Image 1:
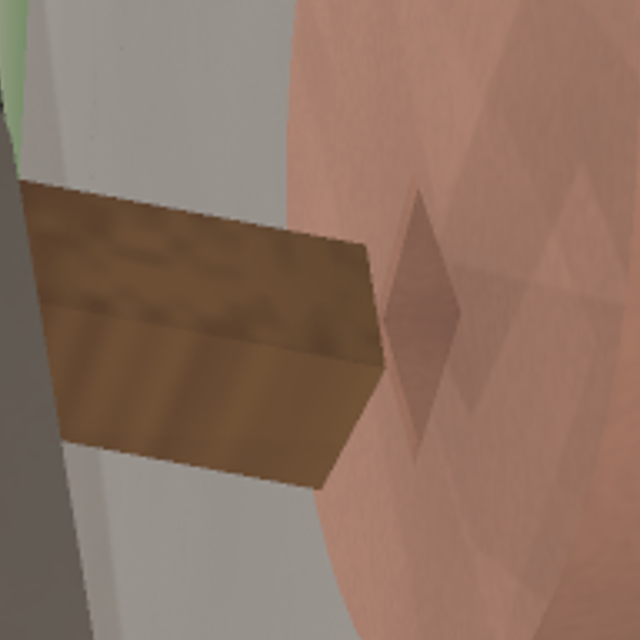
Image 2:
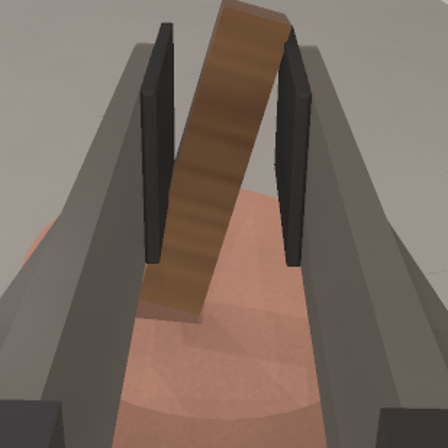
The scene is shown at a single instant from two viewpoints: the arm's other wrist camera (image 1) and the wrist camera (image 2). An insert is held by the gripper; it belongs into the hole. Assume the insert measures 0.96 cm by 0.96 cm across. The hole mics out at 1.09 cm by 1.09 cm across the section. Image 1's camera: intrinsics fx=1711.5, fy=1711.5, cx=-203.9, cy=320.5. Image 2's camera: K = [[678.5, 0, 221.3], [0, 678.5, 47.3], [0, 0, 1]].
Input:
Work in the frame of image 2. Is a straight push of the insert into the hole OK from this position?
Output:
No. Swing the insert's rear end 10.0 degrees left and 4.9 degrees to the near side, pivoting on its leading end. Move the insert 4.3 mm to the far side. Then push it straight in.

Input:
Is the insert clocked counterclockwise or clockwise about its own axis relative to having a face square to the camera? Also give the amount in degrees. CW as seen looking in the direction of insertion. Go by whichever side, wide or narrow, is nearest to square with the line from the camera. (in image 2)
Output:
counterclockwise, 5.8 degrees

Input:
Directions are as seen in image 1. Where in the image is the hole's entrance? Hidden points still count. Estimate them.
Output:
(413, 317)

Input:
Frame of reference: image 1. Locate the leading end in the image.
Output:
(343, 367)

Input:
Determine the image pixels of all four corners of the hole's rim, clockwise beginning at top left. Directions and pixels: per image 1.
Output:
(412, 179), (457, 313), (414, 455), (376, 320)

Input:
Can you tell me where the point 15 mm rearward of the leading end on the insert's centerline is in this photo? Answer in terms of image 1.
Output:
(70, 315)

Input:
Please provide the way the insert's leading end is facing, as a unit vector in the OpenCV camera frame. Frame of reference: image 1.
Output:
[0.98, 0.19, -0.01]

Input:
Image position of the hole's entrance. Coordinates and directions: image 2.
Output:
(168, 296)

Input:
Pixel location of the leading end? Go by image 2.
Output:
(170, 289)

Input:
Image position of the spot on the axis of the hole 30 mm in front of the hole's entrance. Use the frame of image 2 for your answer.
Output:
(186, 127)

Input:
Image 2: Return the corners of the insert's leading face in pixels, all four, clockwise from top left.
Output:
(144, 264), (201, 279), (200, 315), (137, 299)

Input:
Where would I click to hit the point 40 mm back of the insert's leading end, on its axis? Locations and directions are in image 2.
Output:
(245, 45)

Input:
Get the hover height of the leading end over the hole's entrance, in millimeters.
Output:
4.7 mm

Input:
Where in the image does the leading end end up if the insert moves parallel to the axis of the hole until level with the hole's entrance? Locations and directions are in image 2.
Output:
(168, 314)

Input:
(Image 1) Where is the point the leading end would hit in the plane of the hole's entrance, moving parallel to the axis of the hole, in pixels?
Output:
(431, 367)
